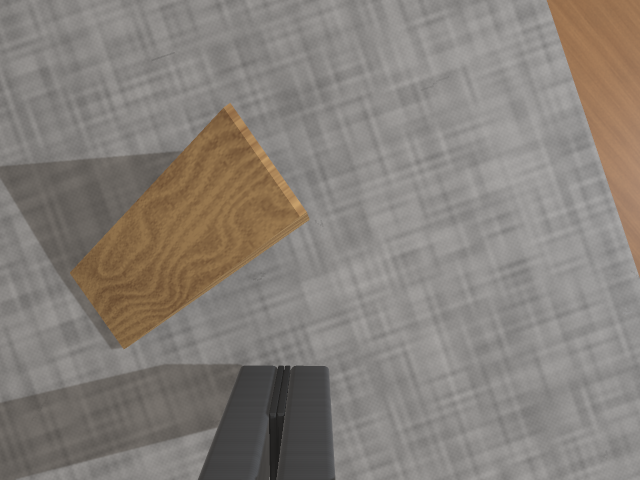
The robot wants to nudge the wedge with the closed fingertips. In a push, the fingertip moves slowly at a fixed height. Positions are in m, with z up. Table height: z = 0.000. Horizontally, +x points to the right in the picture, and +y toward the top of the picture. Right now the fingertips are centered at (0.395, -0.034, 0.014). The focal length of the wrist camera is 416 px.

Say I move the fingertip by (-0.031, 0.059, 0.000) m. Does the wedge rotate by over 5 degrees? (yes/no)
yes
